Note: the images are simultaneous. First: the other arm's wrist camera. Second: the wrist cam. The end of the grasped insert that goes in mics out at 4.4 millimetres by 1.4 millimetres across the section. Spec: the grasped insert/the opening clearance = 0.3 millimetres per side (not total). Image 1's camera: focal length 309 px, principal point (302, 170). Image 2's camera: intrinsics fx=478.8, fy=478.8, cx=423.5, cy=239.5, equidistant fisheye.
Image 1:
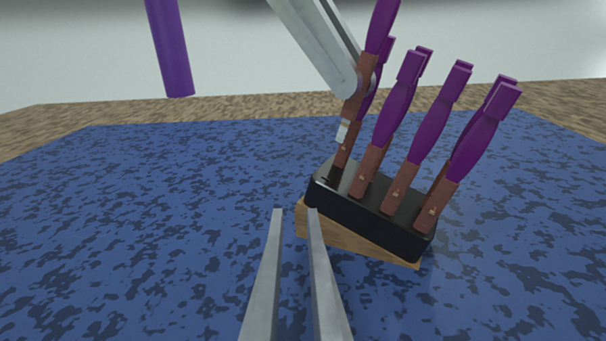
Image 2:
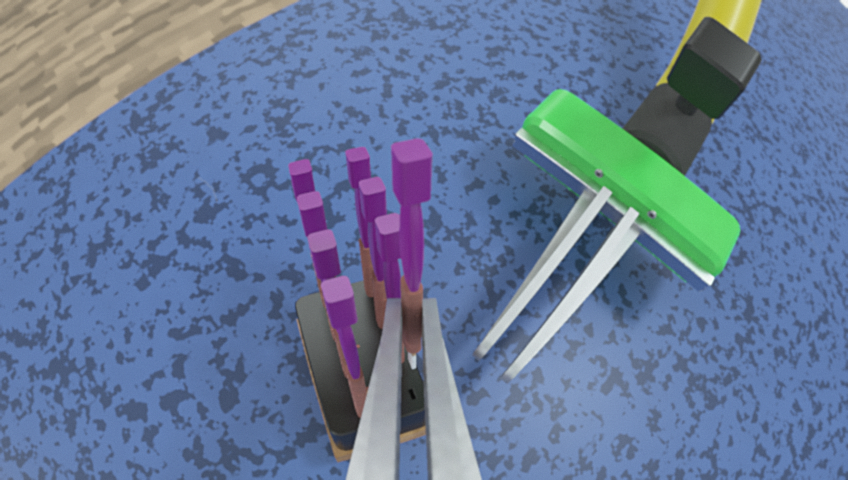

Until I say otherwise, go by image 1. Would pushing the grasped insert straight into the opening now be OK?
Yes. It's lined up and straight, so slide it straight in.

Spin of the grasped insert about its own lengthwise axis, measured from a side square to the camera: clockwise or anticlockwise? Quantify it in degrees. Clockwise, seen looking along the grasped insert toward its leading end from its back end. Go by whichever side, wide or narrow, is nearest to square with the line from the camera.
Unclear from this view: somewhere between 41.0° clockwise and 16.0° anticlockwise. A closer look or another angle would help.

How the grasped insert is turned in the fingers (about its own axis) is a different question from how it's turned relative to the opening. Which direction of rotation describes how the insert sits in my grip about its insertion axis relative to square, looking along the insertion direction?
Counterclockwise
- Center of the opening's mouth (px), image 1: (325, 179)
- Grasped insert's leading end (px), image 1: (338, 141)
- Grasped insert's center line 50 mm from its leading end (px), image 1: (373, 45)
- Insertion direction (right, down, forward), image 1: [-0.24, 0.80, 0.54]
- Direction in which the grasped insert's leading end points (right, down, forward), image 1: [-0.24, 0.80, 0.55]
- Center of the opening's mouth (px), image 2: (412, 393)
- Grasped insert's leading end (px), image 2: (412, 363)
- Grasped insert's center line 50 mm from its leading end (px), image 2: (411, 276)
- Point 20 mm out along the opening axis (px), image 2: (412, 370)
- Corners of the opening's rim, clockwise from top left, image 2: (407, 389), (412, 388), (416, 398), (412, 399)
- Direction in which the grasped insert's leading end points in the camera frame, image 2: [-0.02, 0.70, 0.72]
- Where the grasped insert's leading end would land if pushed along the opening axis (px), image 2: (412, 393)
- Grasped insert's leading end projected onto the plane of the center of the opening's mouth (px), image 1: (325, 179)
